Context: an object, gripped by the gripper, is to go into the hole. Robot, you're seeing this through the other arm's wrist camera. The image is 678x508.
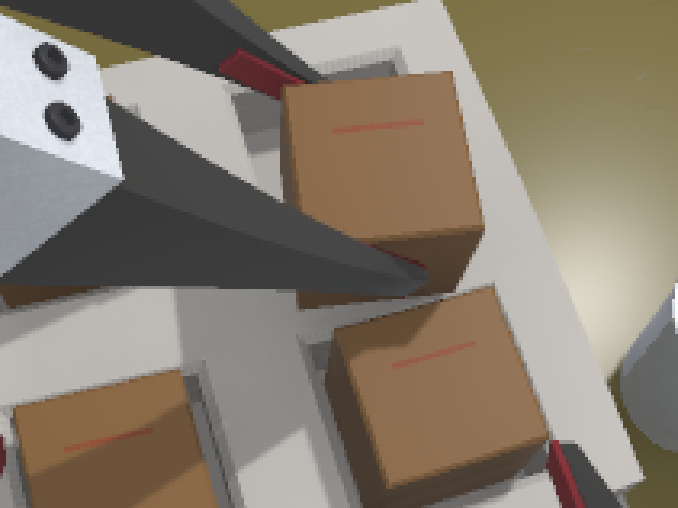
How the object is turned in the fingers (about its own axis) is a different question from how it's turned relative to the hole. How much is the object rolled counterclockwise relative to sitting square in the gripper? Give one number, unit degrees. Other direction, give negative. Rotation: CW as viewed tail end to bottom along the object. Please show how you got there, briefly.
Across its bottom, its midline runs from [291, 236] to [437, 221]
Square in the fingers, that would run from [293, 248] to [434, 210]
So it's rolled about 9° clockwise
Answer: -9
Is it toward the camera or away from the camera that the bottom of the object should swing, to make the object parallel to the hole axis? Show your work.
If it were straight, the object would be seen about 26° from end-on
It's seen about 22° from end-on
Its tail end leans 26 - 22 = 4° toward the camera, so its bottom points away from the camera
Answer: toward
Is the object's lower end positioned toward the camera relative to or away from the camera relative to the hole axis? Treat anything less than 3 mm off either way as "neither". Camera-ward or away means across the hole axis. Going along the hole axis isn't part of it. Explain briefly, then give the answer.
Bottom at [365, 229], hole at [338, 143]
Gap along the axis ≈ 3.1 mm
Pushed straight in, it lands at [363, 235]
Its miss has a component of 87.1 px toward the camera
Scale that way ≈ 4.22 px/mm
Offset = 87.1 / 4.22 = 20.6 mm
Answer: toward
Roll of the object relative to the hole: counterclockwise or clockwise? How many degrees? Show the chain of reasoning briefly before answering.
Across its bottom, its midline runs from [291, 236] to [437, 221]
Matched to the hole, that would run from [293, 247] to [434, 210]
So it's rolled about 9° clockwise
Answer: 9 degrees clockwise
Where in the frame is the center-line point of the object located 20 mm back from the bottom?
[374, 188]
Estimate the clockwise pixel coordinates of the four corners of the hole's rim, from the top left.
[230, 90], [393, 54], [451, 198], [277, 242]
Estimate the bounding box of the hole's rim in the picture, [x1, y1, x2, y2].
[230, 54, 451, 242]
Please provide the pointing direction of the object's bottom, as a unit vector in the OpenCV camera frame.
[-0.03, 0.47, 0.88]
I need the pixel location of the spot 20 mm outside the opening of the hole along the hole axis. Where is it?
[345, 92]
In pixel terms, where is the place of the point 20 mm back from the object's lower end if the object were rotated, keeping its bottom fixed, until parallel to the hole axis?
[375, 181]
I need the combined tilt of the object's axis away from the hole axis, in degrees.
4
